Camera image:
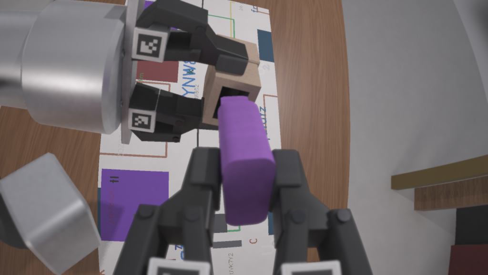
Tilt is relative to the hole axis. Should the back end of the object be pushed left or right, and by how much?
Left, 4°

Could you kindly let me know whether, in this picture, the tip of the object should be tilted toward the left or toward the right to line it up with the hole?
The tip should be tilted toward the right.

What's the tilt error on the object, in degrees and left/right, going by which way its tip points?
4° left

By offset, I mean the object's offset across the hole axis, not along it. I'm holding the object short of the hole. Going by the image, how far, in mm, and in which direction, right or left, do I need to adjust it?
1.4 mm, left

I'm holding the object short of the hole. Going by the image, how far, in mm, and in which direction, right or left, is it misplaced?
1.4 mm, right

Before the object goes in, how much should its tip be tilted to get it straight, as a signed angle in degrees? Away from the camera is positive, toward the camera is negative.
-4°

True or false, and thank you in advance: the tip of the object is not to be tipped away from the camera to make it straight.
True

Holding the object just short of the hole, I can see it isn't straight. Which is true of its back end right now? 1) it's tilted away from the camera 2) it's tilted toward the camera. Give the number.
2

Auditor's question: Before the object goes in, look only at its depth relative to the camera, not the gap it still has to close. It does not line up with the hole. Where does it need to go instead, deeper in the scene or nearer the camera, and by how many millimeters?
Deeper in the scene, 5.1 mm

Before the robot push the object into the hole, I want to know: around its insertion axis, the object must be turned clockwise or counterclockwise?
Clockwise

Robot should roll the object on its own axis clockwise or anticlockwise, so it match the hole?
clockwise
